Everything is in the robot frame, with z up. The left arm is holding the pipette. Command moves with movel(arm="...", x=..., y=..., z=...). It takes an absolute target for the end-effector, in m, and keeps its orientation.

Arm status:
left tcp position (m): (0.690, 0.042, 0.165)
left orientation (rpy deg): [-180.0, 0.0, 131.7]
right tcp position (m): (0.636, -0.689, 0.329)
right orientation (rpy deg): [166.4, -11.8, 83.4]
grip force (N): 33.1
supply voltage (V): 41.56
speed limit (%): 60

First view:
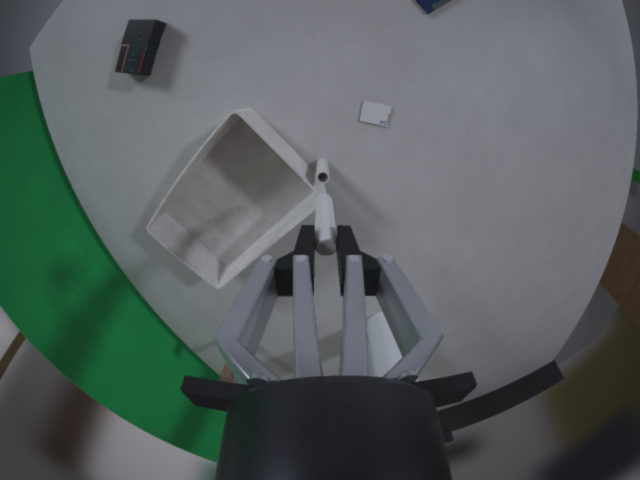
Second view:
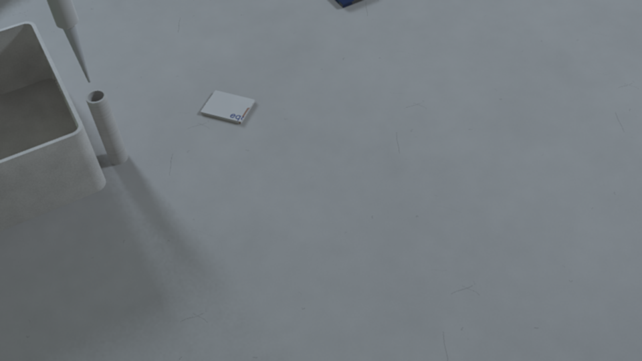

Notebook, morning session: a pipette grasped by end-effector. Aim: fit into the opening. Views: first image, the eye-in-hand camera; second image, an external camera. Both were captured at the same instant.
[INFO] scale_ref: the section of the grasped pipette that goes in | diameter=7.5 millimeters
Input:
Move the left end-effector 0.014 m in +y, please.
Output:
movel(arm="left", x=0.690, y=0.056, z=0.165)
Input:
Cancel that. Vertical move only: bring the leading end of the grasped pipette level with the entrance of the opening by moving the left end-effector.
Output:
movel(arm="left", x=0.690, y=0.042, z=0.153)
